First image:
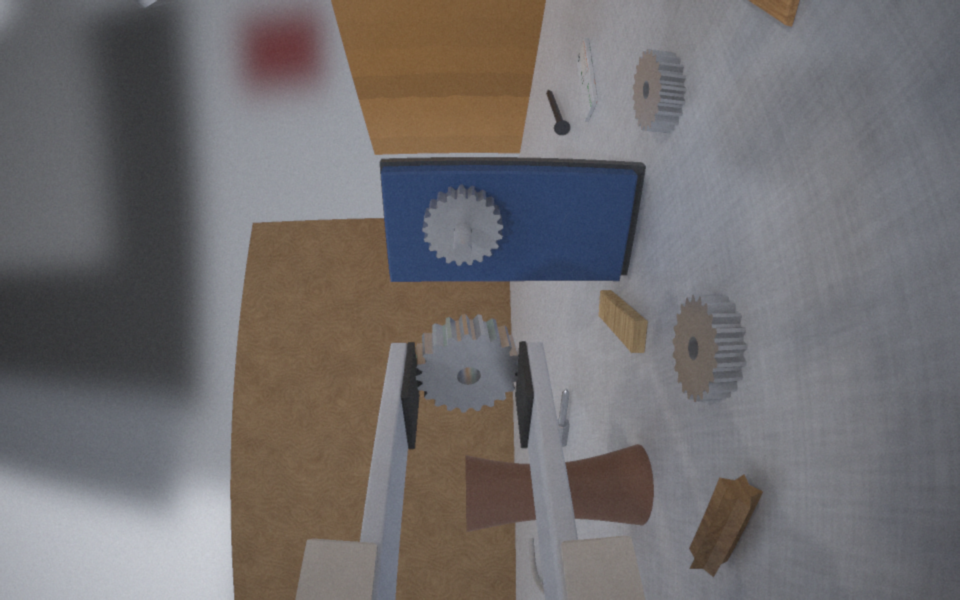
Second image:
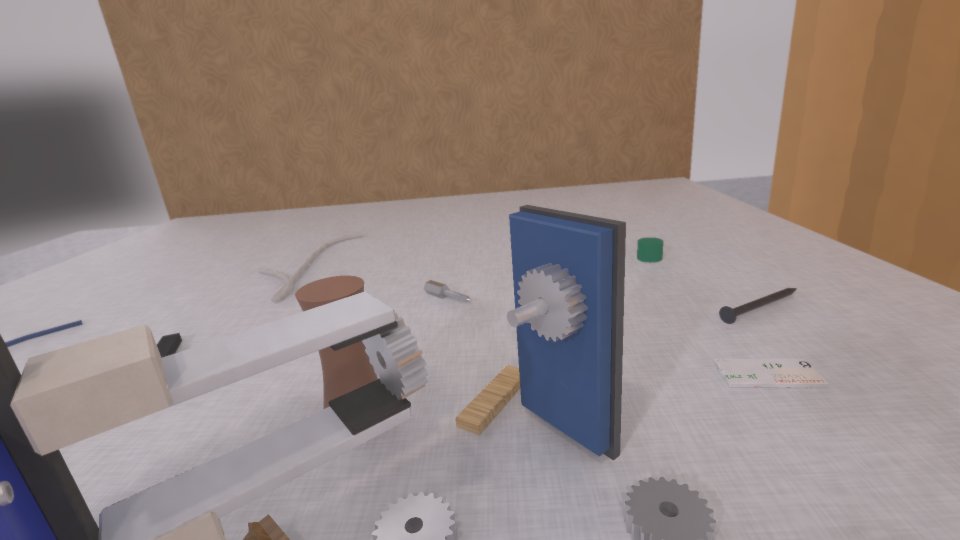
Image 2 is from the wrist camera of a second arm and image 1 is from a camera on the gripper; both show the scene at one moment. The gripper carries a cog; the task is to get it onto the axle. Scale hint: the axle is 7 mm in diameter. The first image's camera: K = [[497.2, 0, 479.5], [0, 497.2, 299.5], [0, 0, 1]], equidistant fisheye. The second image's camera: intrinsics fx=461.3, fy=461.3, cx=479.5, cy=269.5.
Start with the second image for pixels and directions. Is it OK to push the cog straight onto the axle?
No. Swing the cog's tail end 4° toward the top of the picture and 3° to the near side, pivoting on its leading end. Move the cog 6.5 mm toward the bottom of the picture and 12.4 mm to the near side. Then guide it straight on.
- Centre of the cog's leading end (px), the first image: (465, 355)
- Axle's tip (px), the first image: (462, 251)
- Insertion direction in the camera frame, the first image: [-0.03, -0.57, 0.82]
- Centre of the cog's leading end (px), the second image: (404, 348)
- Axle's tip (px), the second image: (512, 319)
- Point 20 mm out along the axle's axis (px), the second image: (473, 336)
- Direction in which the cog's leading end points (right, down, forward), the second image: [0.78, -0.36, 0.51]
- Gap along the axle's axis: 43.2 mm
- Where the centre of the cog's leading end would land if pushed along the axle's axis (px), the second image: (491, 311)
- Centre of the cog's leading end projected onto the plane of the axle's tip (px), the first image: (465, 282)

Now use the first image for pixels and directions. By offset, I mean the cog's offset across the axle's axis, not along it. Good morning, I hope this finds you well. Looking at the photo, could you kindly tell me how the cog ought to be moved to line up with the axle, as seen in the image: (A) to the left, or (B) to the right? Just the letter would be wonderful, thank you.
A

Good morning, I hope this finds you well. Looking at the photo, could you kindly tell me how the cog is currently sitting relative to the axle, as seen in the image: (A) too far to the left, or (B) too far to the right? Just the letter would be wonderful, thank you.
B
